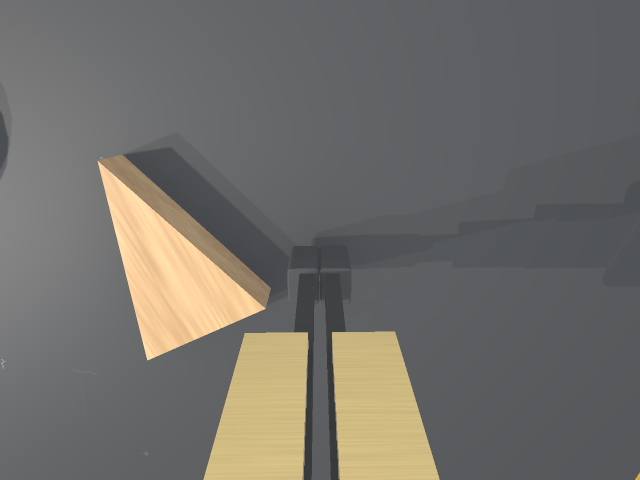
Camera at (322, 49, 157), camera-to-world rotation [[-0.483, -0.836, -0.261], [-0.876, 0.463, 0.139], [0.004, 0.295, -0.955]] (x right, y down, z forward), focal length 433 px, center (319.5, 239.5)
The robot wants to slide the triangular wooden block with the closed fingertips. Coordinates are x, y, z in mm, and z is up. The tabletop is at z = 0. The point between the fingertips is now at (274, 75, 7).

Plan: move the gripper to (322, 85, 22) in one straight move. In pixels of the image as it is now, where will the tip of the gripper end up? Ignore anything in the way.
(216, 166)

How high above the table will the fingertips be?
22 mm

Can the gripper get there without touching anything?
Yes.
